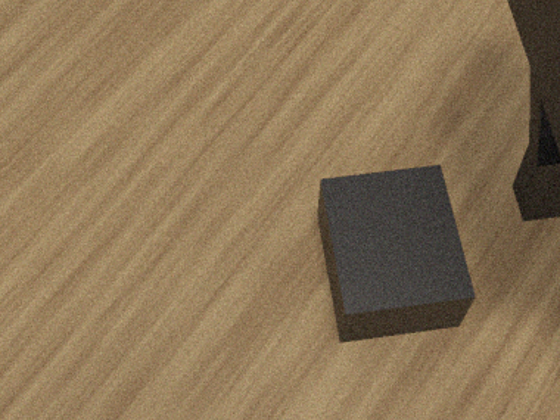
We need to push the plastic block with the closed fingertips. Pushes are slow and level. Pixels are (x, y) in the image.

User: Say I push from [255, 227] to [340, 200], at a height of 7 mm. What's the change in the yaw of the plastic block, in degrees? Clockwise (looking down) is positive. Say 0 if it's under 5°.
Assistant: 29
